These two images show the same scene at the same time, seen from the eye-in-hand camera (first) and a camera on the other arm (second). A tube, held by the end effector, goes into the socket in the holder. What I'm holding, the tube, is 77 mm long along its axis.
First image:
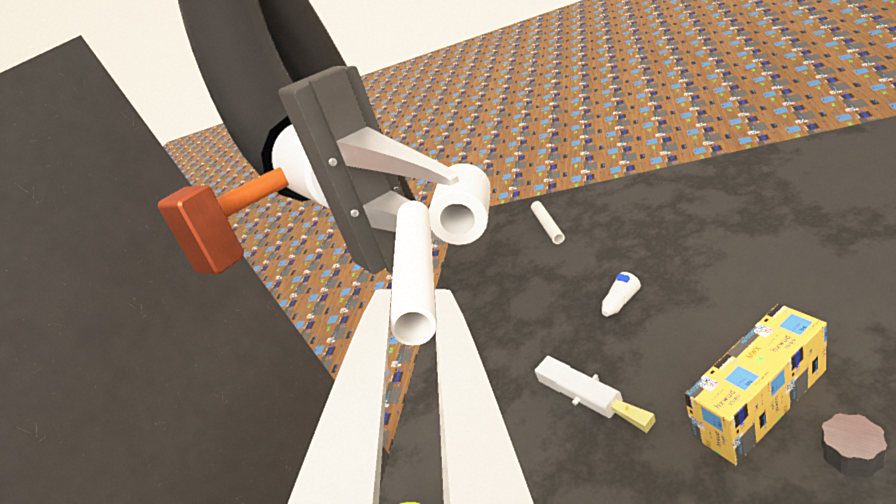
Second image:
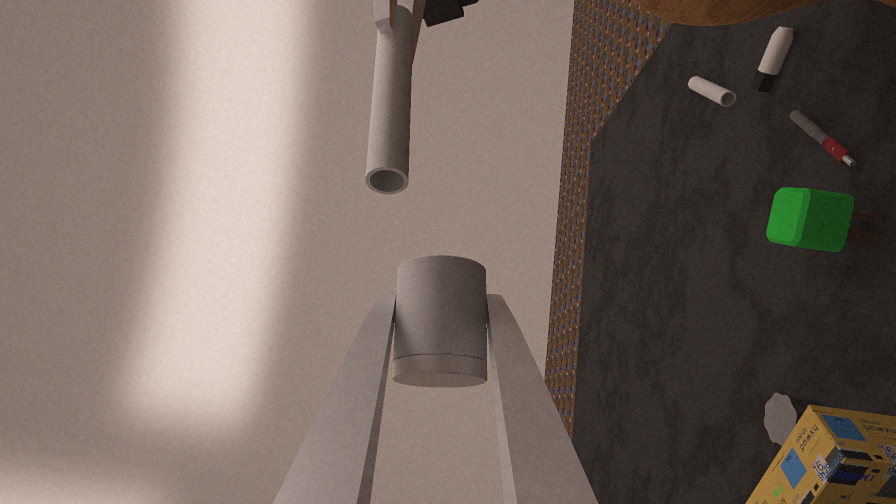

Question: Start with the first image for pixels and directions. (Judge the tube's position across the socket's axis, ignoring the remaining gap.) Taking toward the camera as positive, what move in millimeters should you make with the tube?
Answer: -8.9 mm
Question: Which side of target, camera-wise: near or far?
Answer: Near.
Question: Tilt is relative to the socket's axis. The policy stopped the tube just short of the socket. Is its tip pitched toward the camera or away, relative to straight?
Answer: Its tip is pitched away from the camera.
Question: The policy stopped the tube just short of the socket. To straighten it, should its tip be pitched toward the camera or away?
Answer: Its tip should be pitched toward the camera.
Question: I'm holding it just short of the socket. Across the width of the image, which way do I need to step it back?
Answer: To the right.
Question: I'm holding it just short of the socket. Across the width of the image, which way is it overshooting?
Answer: To the left.
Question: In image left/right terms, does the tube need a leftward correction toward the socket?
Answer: No
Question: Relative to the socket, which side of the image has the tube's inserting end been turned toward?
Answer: Left
